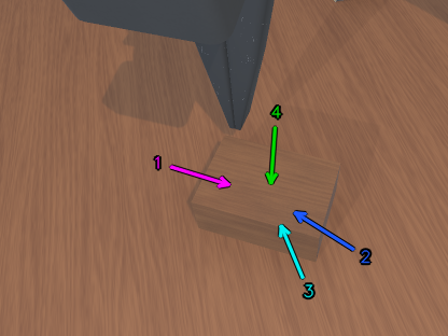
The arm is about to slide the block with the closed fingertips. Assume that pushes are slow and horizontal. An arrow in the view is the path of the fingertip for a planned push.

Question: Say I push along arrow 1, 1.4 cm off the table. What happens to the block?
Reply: It slides along with almost no turn.

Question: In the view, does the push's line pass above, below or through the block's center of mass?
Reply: Through it

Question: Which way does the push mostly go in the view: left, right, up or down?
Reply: right

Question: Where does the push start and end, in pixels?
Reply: From (171, 167) to (228, 184)
